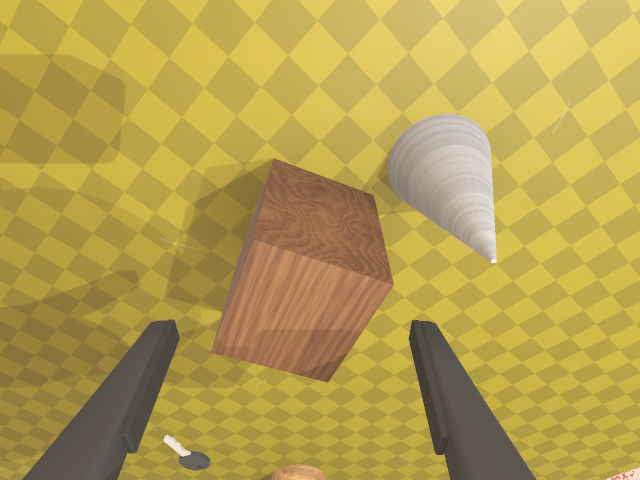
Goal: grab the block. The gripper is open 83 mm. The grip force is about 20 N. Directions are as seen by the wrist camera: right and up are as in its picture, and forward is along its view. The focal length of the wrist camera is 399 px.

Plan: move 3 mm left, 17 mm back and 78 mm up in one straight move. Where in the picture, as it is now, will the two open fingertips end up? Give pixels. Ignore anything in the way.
(147, 92) and (411, 92)

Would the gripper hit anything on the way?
No

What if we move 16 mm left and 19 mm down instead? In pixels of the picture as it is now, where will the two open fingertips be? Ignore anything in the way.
(133, 382) and (365, 382)

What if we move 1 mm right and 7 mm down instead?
(179, 346) and (412, 347)
